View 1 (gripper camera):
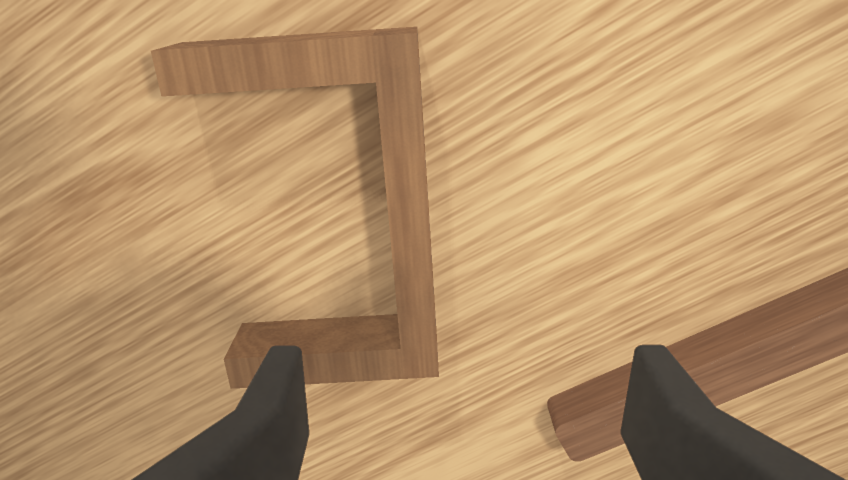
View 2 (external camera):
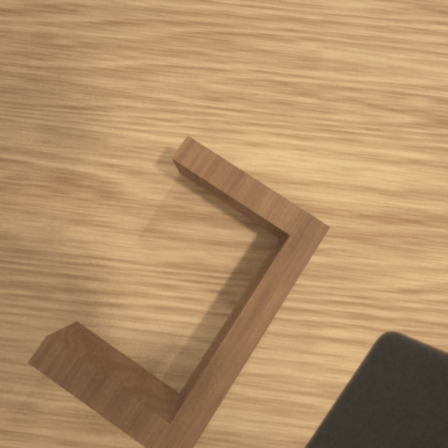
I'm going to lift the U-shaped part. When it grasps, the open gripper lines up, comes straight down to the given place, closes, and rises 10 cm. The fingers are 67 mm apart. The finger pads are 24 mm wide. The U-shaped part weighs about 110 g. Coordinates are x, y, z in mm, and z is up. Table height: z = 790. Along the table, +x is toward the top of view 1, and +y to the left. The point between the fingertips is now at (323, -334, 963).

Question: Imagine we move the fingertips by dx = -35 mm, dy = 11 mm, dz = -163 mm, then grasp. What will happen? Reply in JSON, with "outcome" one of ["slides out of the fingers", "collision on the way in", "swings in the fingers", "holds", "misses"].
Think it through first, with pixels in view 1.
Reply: Open fingertips: (346, 236) and (485, 236)
Their height above the table: 10 mm
Way in: clear.
The fingers overlap it by 23 mm from their tips.
Width at the pads: 18 mm
Once gripped, the pads press on it head-on.
Weight: about 110 g
Center of mass: (352, 217), 30 mm horizontally from the middle of where it's gripped
The pads can hold that.
Answer: {"outcome": "holds"}

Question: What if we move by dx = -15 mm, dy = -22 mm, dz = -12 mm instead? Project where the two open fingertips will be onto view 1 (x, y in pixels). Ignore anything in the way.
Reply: (411, 412) and (693, 411)
